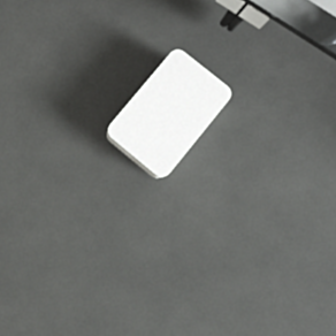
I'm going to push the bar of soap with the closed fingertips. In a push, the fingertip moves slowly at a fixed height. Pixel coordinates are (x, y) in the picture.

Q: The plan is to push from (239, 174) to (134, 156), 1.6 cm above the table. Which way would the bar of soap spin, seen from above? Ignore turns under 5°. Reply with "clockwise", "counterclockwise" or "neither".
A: clockwise

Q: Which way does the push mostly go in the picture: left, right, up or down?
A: left
